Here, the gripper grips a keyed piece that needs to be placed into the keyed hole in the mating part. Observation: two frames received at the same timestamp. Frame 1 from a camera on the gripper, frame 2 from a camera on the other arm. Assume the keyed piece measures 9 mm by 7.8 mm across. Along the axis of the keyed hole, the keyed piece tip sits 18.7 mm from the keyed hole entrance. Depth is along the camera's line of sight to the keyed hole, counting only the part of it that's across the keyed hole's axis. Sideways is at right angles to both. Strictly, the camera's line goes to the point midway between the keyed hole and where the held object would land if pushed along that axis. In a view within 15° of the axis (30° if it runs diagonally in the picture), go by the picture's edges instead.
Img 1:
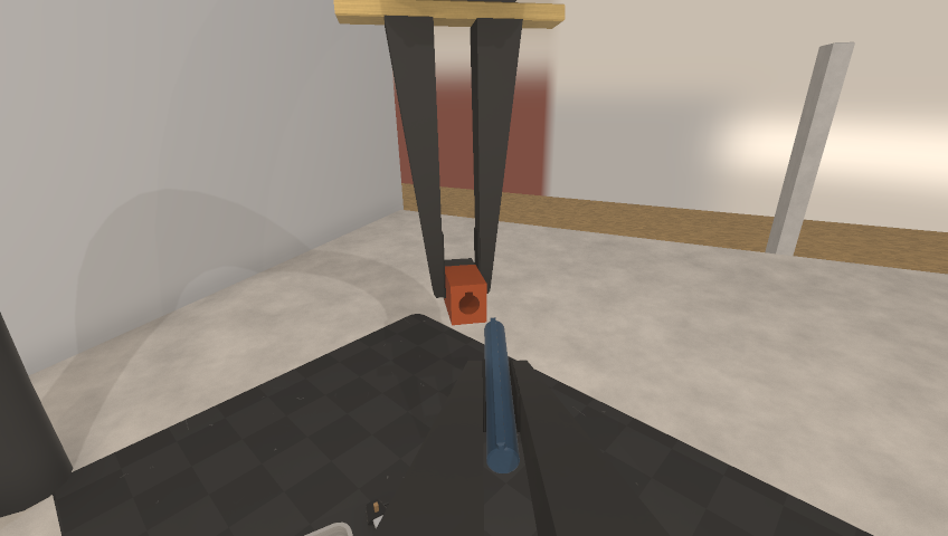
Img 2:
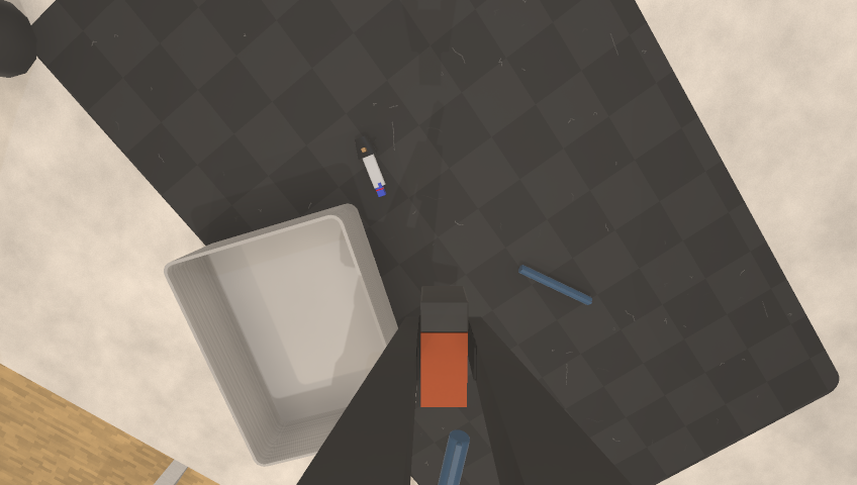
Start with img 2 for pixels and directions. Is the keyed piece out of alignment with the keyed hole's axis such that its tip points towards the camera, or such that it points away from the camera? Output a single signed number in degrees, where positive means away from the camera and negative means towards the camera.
1

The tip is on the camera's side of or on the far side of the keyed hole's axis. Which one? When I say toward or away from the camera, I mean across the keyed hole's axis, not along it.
Far side

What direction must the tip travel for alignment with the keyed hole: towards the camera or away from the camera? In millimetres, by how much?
3 mm towards

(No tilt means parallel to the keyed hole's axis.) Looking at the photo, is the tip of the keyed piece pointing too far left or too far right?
It's pointing too far right.

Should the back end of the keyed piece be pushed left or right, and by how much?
Right, 11°

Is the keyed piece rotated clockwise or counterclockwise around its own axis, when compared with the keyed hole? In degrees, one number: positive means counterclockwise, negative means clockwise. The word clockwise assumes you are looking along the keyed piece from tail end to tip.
7

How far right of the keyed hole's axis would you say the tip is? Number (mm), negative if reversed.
6

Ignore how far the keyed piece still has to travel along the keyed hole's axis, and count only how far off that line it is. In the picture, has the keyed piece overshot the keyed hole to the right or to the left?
It has overshot to the right.
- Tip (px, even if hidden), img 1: (494, 329)
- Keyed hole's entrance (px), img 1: (469, 304)
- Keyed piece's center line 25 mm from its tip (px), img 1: (496, 363)
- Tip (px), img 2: (459, 435)
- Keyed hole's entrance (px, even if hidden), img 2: (443, 393)
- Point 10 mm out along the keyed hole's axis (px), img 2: (442, 418)
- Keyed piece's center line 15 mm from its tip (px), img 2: (451, 471)
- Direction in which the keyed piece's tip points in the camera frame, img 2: [0.19, -0.97, -0.17]
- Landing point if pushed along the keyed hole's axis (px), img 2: (460, 388)
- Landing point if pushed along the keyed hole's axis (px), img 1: (484, 309)

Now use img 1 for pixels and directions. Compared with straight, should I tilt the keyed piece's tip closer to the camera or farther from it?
Closer to the camera.

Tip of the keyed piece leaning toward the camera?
No
